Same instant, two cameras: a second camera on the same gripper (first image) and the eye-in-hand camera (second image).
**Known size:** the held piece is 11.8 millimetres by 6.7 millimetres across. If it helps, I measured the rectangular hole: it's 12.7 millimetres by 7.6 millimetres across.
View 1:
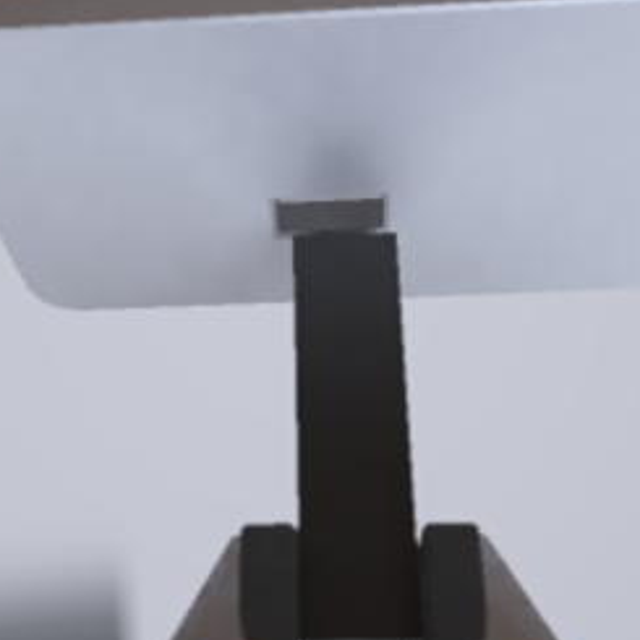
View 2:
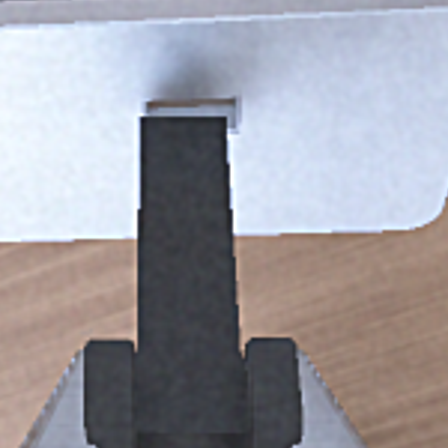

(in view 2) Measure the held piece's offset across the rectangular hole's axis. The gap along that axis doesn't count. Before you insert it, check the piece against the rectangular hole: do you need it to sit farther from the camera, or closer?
Farther
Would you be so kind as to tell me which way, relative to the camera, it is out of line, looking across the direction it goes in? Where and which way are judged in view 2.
Toward the camera
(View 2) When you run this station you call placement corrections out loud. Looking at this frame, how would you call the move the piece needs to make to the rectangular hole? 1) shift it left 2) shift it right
2
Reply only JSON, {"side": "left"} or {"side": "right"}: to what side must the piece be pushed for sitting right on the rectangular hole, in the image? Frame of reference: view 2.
{"side": "right"}
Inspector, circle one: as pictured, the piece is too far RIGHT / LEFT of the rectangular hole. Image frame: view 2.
Left
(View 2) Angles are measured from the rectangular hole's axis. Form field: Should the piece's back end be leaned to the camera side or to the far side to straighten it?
The back end should be leaned 3° to the far side.
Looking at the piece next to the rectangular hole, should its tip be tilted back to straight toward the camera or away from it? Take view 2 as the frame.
Its tip should be tilted back toward the camera.
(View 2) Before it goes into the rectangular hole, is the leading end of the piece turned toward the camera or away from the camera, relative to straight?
away
